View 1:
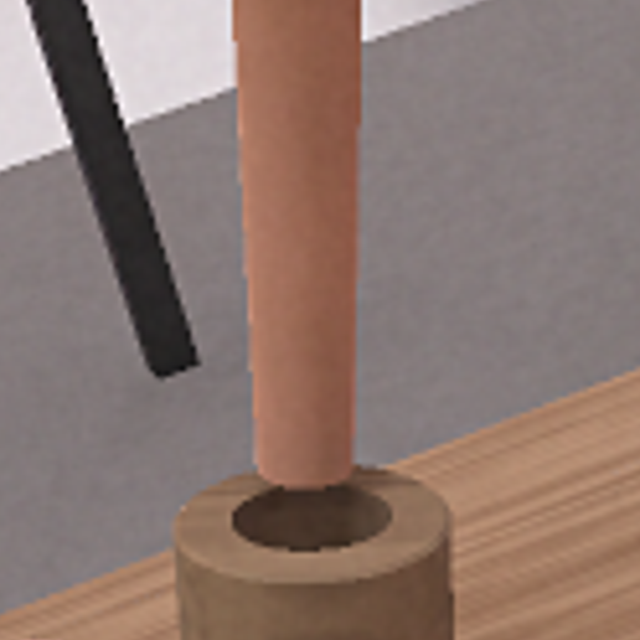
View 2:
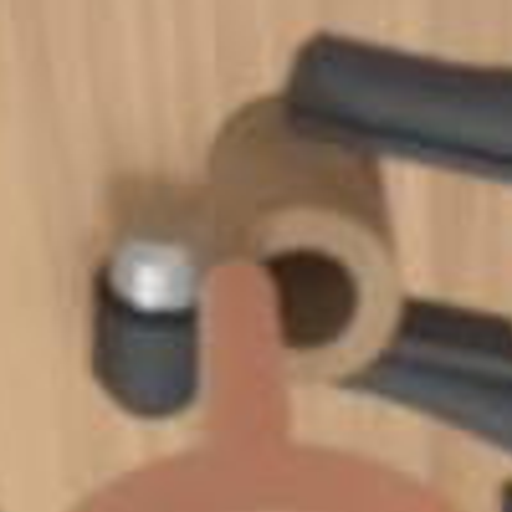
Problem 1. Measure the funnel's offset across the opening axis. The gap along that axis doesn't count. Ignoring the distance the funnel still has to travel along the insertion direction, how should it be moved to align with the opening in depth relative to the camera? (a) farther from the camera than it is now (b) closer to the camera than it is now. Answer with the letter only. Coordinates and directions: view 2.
a
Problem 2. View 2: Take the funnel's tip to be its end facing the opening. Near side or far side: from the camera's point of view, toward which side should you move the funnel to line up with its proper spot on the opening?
Far side
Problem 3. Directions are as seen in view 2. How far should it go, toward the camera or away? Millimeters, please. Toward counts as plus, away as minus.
-1.6 mm
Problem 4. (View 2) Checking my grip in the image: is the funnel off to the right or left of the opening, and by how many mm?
Left, 6.6 mm
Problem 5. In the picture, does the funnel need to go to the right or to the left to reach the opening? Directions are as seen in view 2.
It needs to go to the right.
